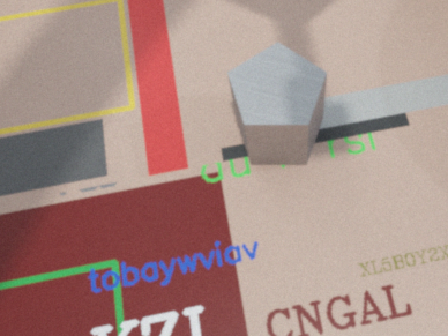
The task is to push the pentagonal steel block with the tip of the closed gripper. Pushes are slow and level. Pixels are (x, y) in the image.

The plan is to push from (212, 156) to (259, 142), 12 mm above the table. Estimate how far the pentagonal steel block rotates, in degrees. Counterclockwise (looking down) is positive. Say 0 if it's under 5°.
23

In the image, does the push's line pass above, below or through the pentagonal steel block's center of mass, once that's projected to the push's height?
Below it

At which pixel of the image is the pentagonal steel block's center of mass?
(278, 110)

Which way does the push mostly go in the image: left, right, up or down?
right
